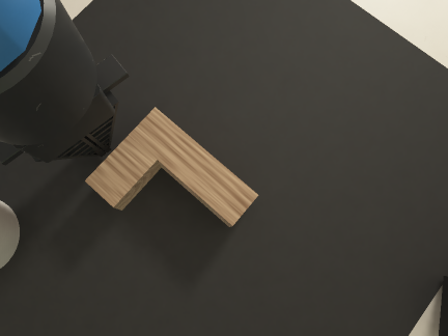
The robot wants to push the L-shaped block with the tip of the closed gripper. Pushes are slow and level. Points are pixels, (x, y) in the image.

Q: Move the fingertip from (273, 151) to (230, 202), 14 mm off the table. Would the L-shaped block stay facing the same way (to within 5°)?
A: No
